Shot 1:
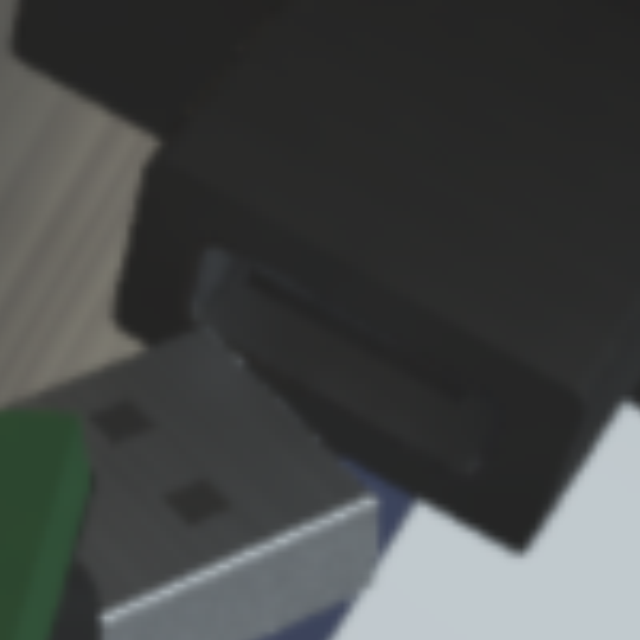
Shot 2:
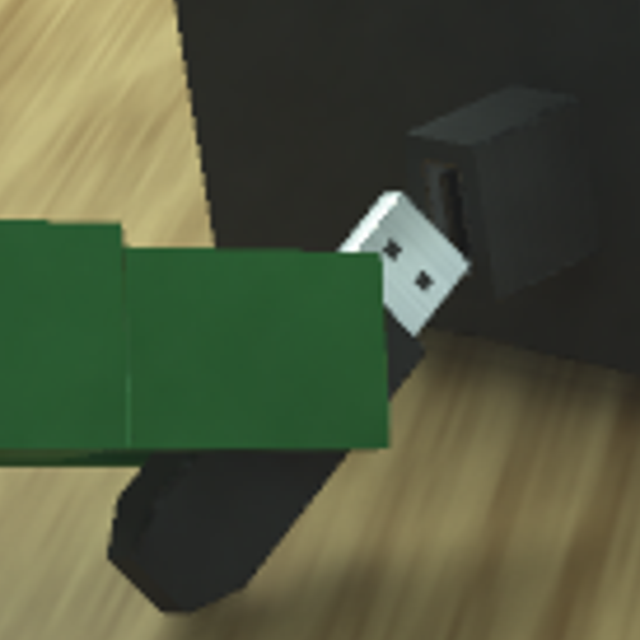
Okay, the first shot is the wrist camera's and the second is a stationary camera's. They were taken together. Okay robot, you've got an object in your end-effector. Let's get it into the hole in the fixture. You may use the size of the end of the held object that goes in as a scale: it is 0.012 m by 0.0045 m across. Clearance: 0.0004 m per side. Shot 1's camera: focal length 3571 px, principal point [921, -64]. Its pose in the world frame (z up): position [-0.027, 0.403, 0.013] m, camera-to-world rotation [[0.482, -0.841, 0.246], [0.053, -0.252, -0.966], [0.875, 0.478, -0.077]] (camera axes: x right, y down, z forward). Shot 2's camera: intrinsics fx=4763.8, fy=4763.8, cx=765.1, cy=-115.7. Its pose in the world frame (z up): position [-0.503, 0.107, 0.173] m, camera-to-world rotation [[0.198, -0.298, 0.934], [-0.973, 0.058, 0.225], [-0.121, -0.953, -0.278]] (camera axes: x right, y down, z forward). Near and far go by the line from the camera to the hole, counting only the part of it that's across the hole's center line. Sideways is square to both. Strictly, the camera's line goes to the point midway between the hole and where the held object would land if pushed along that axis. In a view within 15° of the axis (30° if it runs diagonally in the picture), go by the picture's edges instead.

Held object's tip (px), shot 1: [291, 452]
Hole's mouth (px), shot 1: [340, 361]
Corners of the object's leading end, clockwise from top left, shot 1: [206, 320], [382, 496], [378, 588], [206, 411]
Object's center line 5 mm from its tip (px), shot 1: [175, 501]
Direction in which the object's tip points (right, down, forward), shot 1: [0.75, -0.28, 0.60]
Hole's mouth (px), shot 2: [449, 218]
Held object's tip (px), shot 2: [427, 228]
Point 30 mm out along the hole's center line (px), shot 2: [254, 311]
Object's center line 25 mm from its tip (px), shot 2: [296, 396]
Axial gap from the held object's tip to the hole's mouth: 4.1 mm
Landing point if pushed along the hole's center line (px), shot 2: [453, 216]
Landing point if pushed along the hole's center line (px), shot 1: [345, 377]
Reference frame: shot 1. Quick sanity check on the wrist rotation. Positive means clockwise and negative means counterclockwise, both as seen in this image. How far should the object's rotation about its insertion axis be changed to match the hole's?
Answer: 18°
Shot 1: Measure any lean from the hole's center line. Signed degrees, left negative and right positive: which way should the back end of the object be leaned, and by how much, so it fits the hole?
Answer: +28°
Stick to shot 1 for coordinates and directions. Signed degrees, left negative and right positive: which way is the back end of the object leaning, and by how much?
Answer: -28°
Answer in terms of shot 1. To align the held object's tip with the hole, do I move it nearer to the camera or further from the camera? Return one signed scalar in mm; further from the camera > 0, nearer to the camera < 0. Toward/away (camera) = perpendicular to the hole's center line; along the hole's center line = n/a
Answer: -0.7
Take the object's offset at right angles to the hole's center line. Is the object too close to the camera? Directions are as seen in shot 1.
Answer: No.
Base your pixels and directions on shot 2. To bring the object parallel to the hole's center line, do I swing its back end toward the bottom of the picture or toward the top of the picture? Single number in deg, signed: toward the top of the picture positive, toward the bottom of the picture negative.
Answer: 25
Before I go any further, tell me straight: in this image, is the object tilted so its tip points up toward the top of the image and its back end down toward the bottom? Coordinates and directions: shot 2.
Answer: Yes
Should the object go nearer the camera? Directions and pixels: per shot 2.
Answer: No
